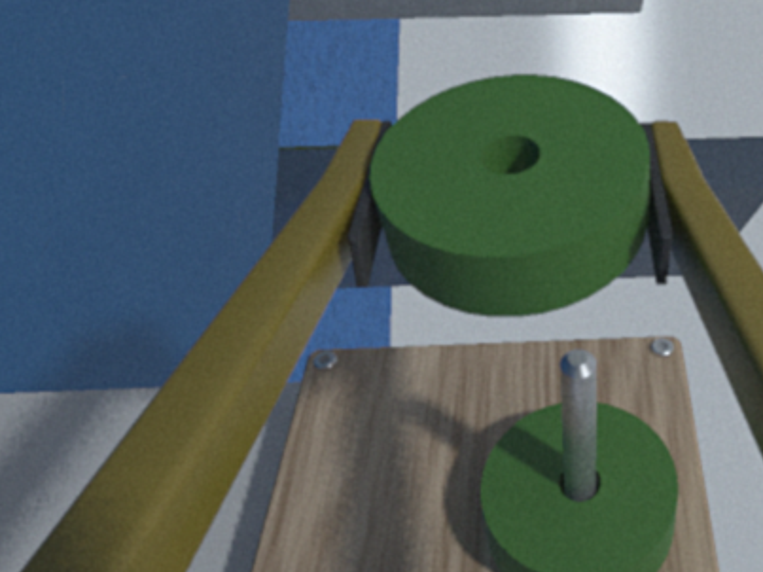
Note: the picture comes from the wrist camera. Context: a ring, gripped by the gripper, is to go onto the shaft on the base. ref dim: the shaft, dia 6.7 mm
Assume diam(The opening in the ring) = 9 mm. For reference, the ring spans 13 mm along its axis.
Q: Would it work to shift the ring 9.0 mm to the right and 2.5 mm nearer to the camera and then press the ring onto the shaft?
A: Not yet. Swing the ring's rear end 2 deg to the right and 3 deg further from the camera, pivoting on its leading end. Then make that move, and guide it straight on.
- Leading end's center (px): [518, 216]
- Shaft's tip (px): [577, 358]
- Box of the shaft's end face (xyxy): [568, 350, 587, 365]
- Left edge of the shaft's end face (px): [568, 358]
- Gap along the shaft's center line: 32.5 mm
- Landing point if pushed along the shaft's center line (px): [528, 350]
